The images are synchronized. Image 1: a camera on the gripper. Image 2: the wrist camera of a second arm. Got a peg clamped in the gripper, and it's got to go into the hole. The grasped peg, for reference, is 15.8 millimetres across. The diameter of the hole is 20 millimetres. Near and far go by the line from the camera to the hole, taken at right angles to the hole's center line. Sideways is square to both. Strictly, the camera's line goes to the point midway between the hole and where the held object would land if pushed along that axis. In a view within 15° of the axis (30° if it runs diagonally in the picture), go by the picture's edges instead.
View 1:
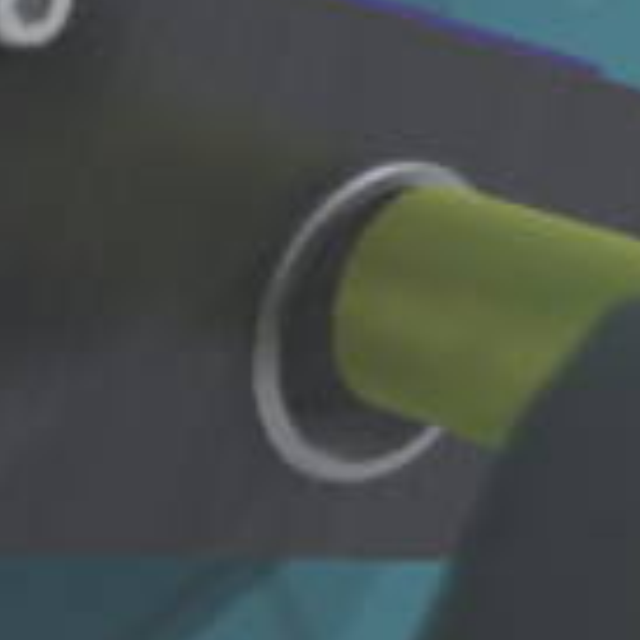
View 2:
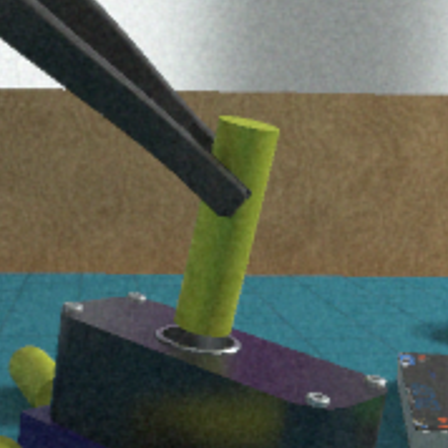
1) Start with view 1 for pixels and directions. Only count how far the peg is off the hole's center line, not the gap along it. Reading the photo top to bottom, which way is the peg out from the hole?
Toward the top
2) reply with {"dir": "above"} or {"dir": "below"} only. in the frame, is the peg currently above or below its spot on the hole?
{"dir": "above"}
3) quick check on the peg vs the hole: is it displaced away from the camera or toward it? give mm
toward the camera, 1.6 mm
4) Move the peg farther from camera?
Yes
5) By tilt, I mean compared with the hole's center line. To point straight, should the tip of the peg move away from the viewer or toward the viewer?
away
